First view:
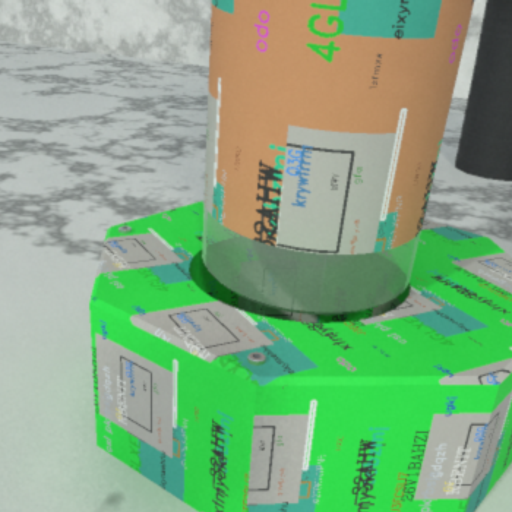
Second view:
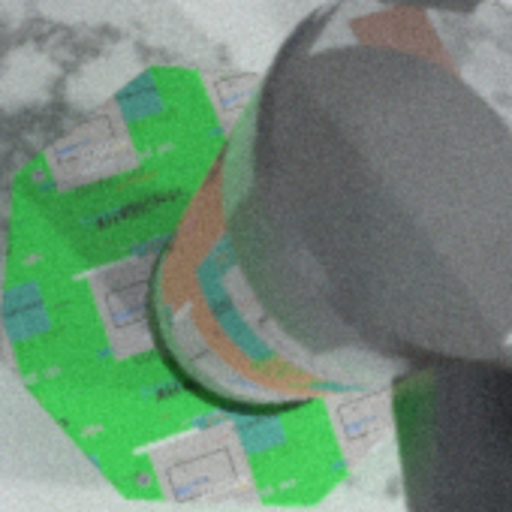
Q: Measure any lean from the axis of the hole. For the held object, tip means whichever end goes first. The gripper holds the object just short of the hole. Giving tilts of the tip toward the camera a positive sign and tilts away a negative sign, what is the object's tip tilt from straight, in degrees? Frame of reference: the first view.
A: -5°
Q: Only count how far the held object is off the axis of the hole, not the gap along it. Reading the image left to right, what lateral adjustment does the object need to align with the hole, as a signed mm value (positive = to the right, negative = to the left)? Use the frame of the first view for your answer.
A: -1.5 mm
